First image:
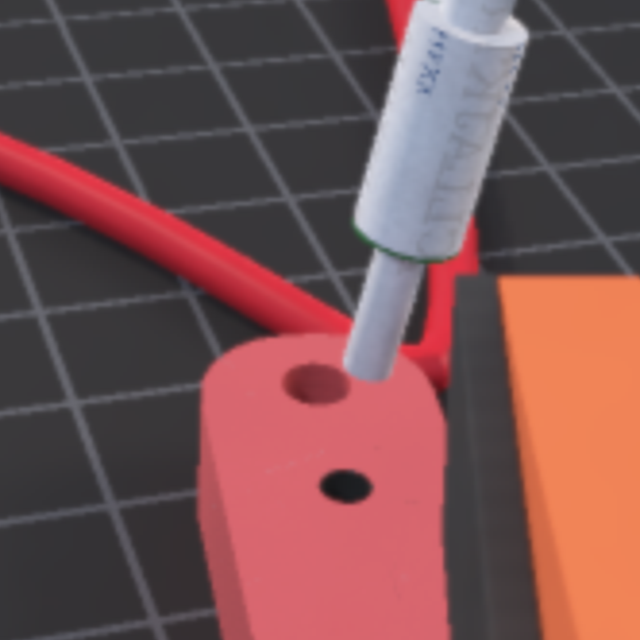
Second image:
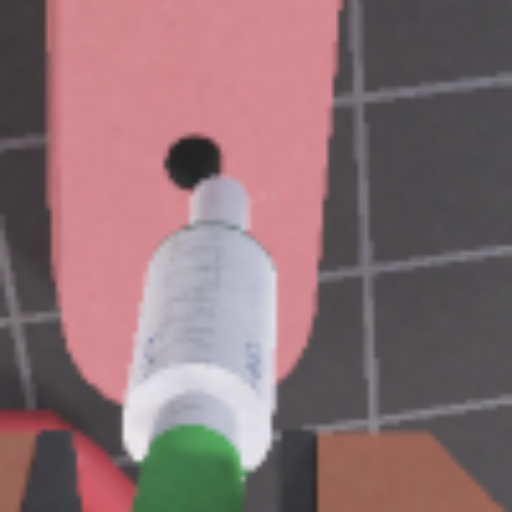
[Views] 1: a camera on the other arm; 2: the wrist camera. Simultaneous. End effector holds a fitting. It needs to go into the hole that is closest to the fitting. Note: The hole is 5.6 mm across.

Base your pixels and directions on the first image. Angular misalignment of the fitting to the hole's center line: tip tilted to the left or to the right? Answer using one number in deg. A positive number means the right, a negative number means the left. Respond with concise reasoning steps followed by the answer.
Tip at (366, 369)
30 mm back along its center line: (450, 89)
If it were straight, that would be at (391, 94)
The difference has a component of 58.4 px to the right
At about 11.13 px/mm, that's 58.4 / 11.13 = 5.2 mm
Its tail end leans asin(5.2 / 30) = 10° that way, so its tip points to the left
So: -10
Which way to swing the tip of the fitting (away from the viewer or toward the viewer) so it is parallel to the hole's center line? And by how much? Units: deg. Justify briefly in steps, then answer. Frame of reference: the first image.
If it were straight, the fitting would be seen about 54° from end-on
It's seen about 61° from end-on
Its tail end leans 61 - 54 = 7° away from the viewer, so its tip points toward the viewer
So: away, 7°
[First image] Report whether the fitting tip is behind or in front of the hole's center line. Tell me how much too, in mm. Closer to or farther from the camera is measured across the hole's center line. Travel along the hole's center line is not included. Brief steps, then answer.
The first image: tip at (366, 369), hole at (346, 486)
The second image: tip at (220, 201), hole at (194, 163)
Let g be the gap along the axis, d the offset away from the first image's camera, and s the offset to the right in the first image
s ≈ 1.0 mm
In the first image it looks 11.6 mm out along the axis: 0.78 g + 0.63 d = 11.6
In the second image it looks 1.0 mm across the axis (right is positive): -0.59 d - 0.81 s = 1.0
Solving: g = 17.3 mm, d = -3.1 mm
So: in front, 3.1 mm
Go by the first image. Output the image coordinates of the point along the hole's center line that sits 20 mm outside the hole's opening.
(360, 328)
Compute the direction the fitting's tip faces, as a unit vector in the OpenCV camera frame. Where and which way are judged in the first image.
[-0.24, 0.81, 0.53]
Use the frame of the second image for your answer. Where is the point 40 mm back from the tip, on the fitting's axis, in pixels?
(194, 455)
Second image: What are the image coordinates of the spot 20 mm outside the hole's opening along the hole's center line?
(226, 247)
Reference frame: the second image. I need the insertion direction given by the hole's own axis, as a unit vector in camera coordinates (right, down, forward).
[-0.20, -0.57, 0.80]
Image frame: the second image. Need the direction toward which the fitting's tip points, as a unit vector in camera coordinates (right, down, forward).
[0.00, -0.62, 0.79]
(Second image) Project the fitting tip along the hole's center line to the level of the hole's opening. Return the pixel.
(193, 131)
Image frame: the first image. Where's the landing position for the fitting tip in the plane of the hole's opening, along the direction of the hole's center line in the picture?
(353, 505)
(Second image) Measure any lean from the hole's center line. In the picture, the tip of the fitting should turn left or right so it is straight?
left
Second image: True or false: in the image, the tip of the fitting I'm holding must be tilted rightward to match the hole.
False
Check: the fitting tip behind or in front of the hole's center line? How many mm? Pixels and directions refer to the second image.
in front, 3.0 mm
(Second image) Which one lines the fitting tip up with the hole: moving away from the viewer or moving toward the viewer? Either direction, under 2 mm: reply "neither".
away
